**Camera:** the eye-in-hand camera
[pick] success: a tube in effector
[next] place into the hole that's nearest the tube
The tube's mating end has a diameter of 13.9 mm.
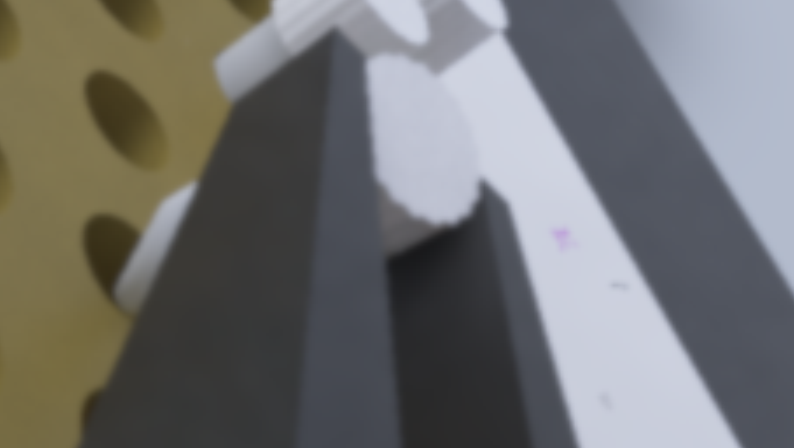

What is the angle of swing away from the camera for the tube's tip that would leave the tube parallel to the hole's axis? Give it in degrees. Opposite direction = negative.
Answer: -17
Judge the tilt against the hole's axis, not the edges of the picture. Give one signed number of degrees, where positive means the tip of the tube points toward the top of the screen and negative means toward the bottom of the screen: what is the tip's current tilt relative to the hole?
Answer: 5
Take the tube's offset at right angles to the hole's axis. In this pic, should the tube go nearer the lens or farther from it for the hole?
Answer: Farther
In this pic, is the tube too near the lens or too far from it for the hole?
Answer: Too near
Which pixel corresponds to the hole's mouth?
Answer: [130, 270]
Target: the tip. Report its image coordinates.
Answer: [128, 297]
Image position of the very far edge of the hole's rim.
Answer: [156, 250]
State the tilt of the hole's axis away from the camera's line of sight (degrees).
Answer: 60
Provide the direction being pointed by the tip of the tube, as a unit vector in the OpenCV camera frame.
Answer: [-0.71, 0.48, 0.52]
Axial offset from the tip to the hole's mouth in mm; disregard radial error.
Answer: 0.7 mm
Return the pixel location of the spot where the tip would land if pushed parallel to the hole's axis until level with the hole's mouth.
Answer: [124, 300]
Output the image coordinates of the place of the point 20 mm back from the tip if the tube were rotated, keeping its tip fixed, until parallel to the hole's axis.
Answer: [266, 195]
